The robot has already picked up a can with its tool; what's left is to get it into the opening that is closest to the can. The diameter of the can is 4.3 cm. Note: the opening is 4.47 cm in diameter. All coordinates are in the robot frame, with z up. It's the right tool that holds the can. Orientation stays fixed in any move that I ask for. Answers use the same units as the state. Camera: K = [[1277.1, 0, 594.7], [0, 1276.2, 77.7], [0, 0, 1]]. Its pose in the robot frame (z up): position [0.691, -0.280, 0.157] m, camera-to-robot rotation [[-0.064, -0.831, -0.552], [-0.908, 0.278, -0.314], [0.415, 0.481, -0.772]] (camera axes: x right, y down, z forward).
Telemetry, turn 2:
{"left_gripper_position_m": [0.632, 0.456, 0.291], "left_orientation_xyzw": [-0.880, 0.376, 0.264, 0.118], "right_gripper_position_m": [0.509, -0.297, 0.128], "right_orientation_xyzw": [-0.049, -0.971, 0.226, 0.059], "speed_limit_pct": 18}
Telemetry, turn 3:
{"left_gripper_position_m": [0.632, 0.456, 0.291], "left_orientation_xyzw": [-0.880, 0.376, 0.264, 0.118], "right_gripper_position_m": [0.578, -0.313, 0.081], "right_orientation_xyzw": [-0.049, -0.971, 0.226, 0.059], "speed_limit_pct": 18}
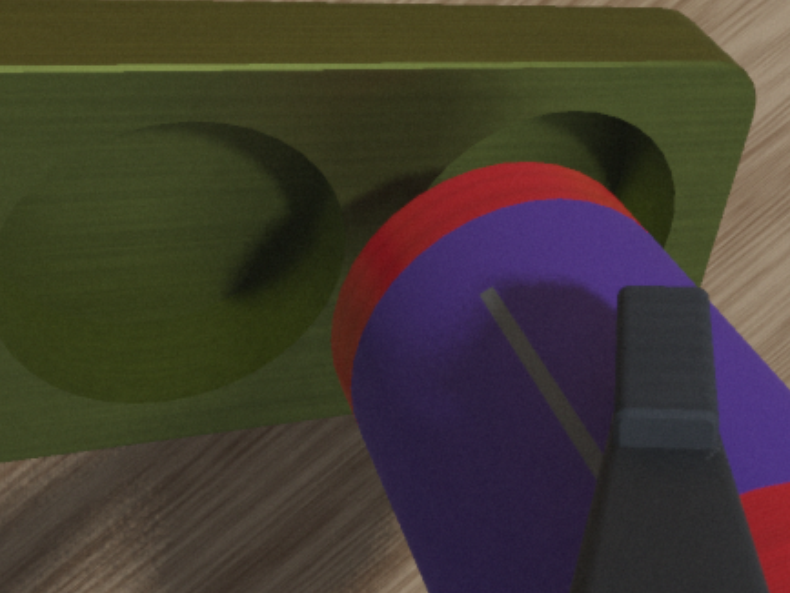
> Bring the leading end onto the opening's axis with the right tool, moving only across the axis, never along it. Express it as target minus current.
[-0.008, -0.014, 0.000]

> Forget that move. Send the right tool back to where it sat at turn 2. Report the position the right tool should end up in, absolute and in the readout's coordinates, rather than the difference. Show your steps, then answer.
Now at [0.578, -0.313, 0.081]
Move by [-0.069, 0.016, 0.047]
x: 0.578 - 0.069 = 0.509
y: -0.313 + 0.016 = -0.297
z: 0.081 + 0.047 = 0.128
Answer: [0.509, -0.297, 0.128]
